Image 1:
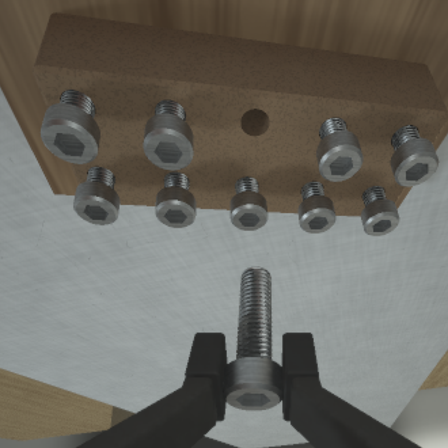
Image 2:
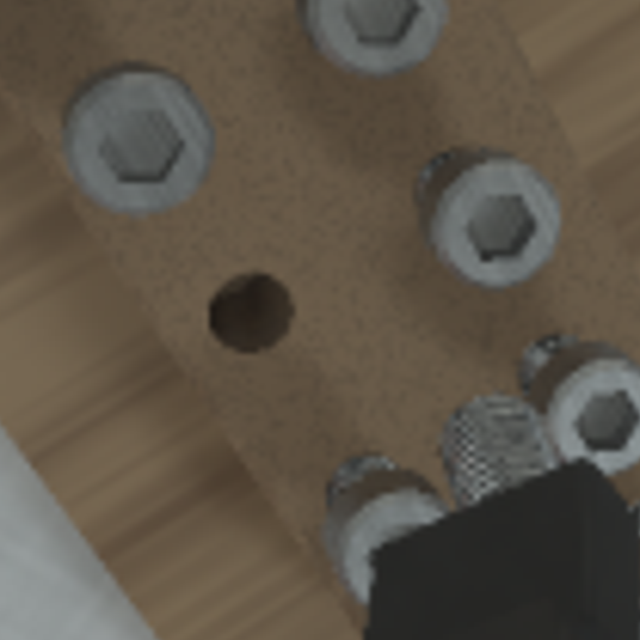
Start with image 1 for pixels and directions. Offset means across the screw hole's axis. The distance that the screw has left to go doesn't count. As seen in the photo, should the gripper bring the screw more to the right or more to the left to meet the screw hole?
It should bring it more to the right.
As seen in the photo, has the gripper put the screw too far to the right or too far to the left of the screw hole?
It has put it too far to the left.
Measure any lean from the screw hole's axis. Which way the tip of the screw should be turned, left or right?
It should be turned to the left.
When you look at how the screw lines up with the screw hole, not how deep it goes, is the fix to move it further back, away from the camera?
No
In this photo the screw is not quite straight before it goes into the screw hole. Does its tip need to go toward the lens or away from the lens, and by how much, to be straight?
Toward the lens, 11°
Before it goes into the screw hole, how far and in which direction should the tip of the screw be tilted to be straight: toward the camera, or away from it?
11° toward the camera
